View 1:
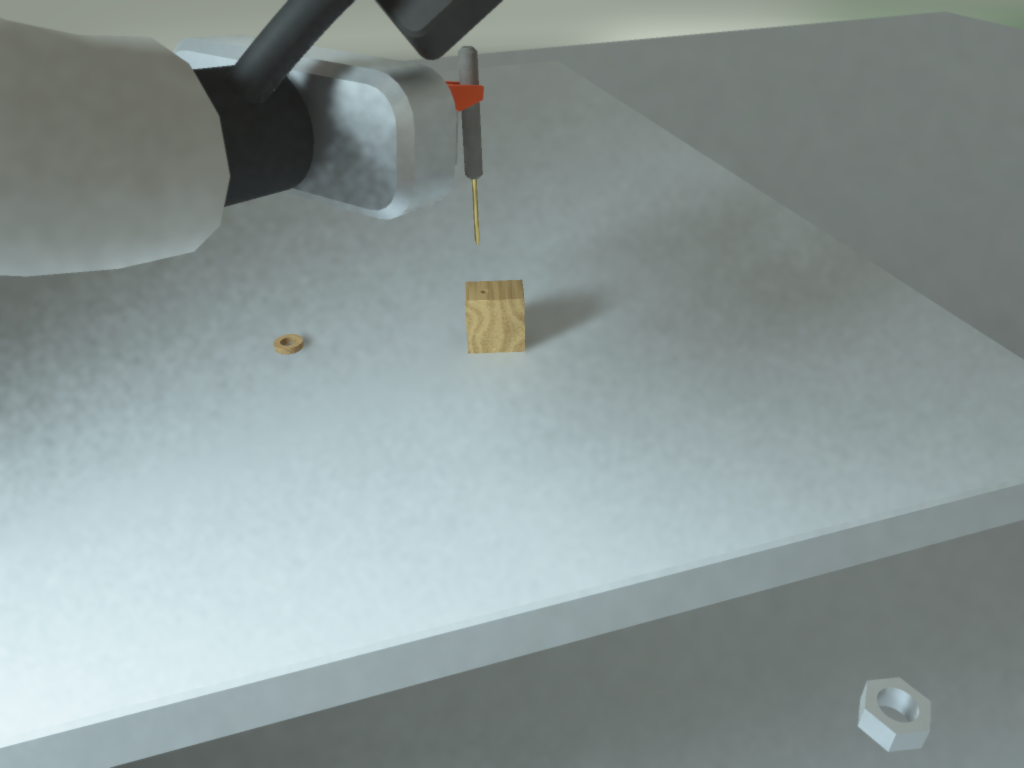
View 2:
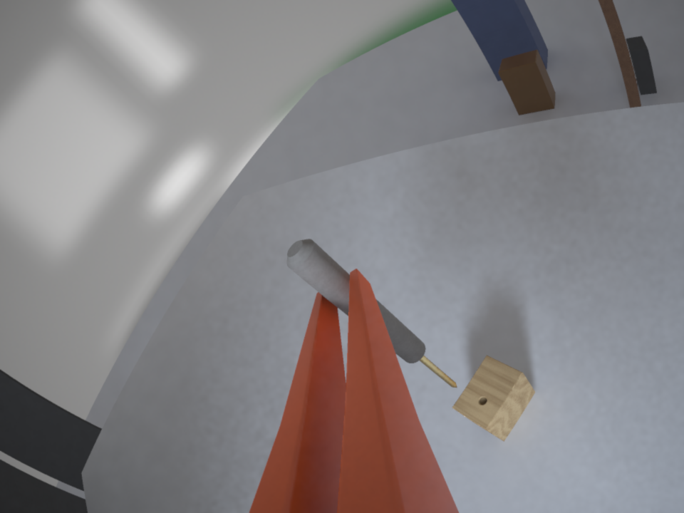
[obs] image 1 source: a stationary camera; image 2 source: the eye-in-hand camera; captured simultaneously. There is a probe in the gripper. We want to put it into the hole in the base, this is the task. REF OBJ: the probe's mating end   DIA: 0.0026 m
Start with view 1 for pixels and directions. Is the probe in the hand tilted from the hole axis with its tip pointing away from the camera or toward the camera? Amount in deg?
0.0°
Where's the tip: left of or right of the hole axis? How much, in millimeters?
left, 2.7 mm
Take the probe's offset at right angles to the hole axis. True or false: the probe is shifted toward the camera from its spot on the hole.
False
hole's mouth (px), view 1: (484, 291)
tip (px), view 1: (477, 246)
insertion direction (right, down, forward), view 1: [0.02, 0.82, 0.57]
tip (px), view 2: (456, 387)
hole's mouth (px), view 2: (482, 400)
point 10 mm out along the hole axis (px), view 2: (476, 395)
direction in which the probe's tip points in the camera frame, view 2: [0.61, 0.58, 0.54]
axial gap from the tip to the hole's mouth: 26.3 mm
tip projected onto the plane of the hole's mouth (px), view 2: (476, 403)
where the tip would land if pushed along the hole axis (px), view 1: (479, 289)
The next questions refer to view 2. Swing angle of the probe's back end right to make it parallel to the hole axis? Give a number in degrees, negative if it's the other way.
0.0
